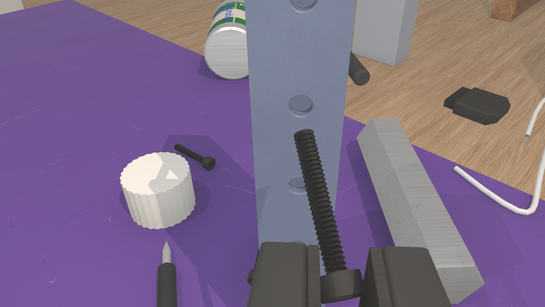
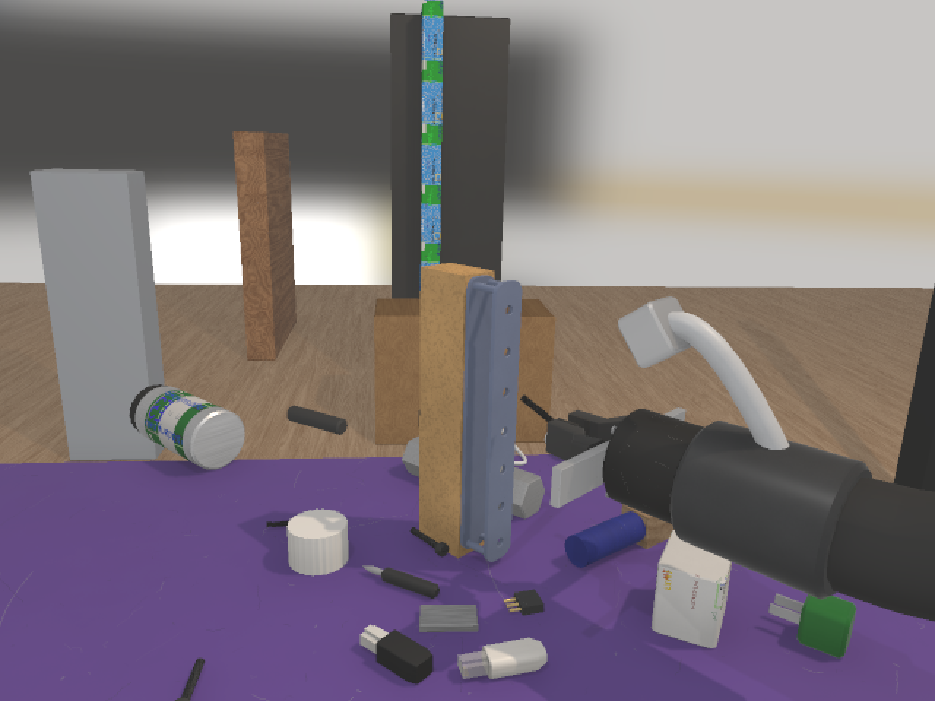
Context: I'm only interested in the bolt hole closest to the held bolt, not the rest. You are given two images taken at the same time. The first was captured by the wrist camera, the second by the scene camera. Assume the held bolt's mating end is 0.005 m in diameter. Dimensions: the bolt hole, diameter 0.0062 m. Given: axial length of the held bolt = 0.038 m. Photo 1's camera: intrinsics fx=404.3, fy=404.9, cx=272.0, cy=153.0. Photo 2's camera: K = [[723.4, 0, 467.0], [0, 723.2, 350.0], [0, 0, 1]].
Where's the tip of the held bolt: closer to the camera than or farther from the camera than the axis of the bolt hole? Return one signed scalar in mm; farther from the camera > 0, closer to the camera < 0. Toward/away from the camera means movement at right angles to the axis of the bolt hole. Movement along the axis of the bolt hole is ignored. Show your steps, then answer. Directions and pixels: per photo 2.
Photo 2: leading end at (522, 397), bolt hole at (506, 392)
Photo 1: leading end at (303, 133), bolt hole at (300, 106)
Let g be the gap along the axis, d the offset away from photo 2's camera, and s the offset downward in photo 2
s ≈ -0.6 mm
In photo 2 it looks 10.7 mm out along the axis: 0.79 g + 0.62 d = 10.7
In photo 1 it looks 0.7 mm across the axis (right is positive): 0.91 d - 0.43 s = 0.7
Solving: g = 13.2 mm, d = 0.5 mm
So: 0.5
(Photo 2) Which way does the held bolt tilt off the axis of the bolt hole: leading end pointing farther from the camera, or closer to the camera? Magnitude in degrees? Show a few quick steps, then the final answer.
If it were straight, the held bolt would be seen about 53° from end-on
It's seen about 80° from end-on
Its rear end leans 80 - 53 = 27° farther from the camera, so its leading end points closer to the camera
So: closer, 27°
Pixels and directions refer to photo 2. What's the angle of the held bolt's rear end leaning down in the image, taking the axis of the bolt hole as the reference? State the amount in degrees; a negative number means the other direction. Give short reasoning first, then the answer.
Leading end at (522, 397)
20 mm back along its center line: (546, 416)
If it were straight, that would be at (546, 405)
The difference has a component of 11.1 px down in the image
At about 1.59 px/mm, that's 11.1 / 1.59 = 7.0 mm
Its rear end leans asin(7.0 / 20) = 20° that way, so its leading end points up in the image
So: 20
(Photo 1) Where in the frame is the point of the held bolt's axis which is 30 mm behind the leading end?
(334, 261)
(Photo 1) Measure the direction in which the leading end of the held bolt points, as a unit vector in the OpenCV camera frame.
[-0.18, -0.90, 0.40]
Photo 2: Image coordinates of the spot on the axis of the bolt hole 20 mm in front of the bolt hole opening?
(529, 400)
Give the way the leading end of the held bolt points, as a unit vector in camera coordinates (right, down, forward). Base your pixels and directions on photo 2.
[-0.75, -0.61, 0.27]
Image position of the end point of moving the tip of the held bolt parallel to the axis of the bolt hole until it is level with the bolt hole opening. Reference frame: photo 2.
(506, 391)
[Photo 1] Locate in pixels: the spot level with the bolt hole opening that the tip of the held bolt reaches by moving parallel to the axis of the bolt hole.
(303, 105)
